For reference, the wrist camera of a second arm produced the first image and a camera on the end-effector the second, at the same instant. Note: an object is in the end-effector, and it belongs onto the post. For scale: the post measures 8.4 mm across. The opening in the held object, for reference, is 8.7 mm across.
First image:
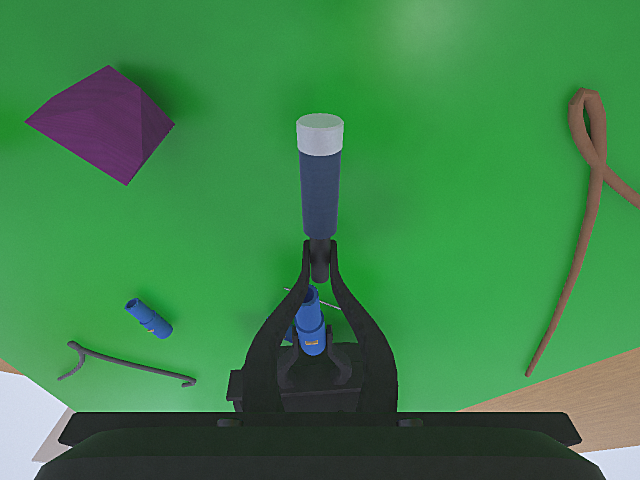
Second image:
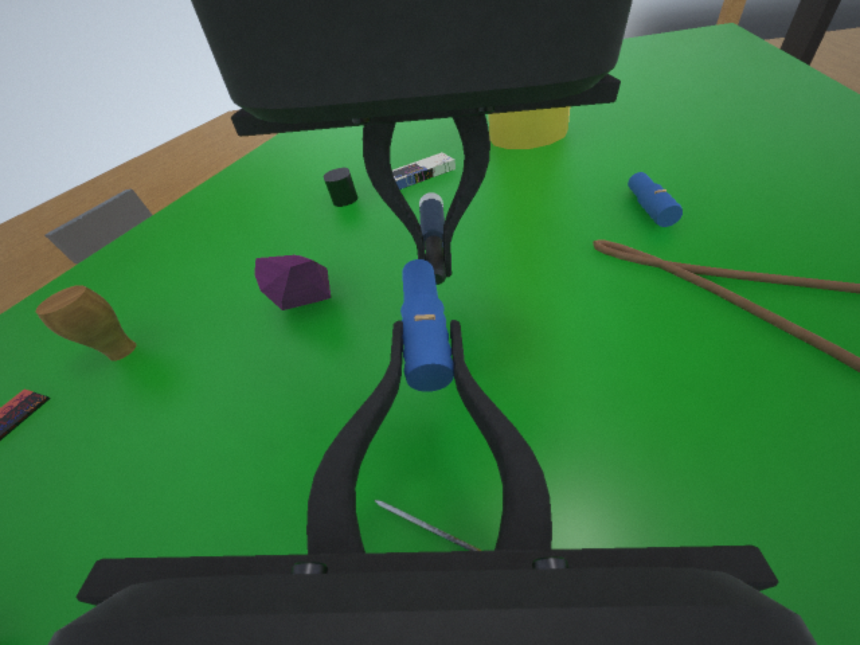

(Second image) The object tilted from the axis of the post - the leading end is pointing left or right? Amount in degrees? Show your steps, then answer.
Leading end at (417, 271)
50 mm back along its center line: (429, 375)
If it were straight, that would be at (418, 372)
The difference has a component of 11.1 px right
At about 3.39 px/mm, that's 11.1 / 3.39 = 3.3 mm
Its back end leans asin(3.3 / 50) = 4° that way, so its leading end points left
=> 4 deg left
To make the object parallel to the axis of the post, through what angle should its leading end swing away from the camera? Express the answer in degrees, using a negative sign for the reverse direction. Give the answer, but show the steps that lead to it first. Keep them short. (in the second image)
Leading end at (417, 271)
50 mm back along its center line: (429, 375)
If it were straight, that would be at (418, 372)
The difference has a component of 4.0 px farther from the camera
At about 2.11 px/mm, that's 4.0 / 2.11 = 1.9 mm
Its back end leans asin(1.9 / 50) = 2° that way, so its leading end points closer to the camera
=> 2
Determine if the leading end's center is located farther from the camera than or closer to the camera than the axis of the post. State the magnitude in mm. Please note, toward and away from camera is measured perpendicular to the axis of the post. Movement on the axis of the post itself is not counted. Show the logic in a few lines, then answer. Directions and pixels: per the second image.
The second image: leading end at (417, 271), post at (436, 279)
The first image: leading end at (304, 294), post at (320, 278)
Let g be the gap along the axis, d the offset away from the second image's camera, and s the offset to the right in the second image
s ≈ -7.2 mm
In the second image it looks -3.4 mm out along the axis: 0.6 g + 0.8 d + 0.03 s = -3.4
In the first image it looks 7.2 mm out along the axis: 0.63 g - 0.78 d - 0.04 s = 7.2
Solving: g = 3.1 mm, d = -6.3 mm
=> 6.3 mm closer
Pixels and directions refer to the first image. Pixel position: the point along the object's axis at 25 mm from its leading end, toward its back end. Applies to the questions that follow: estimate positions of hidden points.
(309, 321)
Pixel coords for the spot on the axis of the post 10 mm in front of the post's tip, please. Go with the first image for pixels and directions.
(320, 291)
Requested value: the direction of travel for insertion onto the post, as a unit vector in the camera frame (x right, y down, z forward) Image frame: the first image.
[0.00, -0.73, -0.68]
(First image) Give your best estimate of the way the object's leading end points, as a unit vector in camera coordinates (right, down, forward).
[-0.06, -0.70, -0.71]
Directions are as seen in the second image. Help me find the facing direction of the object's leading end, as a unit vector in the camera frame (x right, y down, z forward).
[-0.09, -0.71, 0.69]
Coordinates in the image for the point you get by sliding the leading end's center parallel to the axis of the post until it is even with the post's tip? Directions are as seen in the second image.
(417, 267)
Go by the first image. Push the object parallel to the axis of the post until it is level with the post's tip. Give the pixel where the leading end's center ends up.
(304, 290)
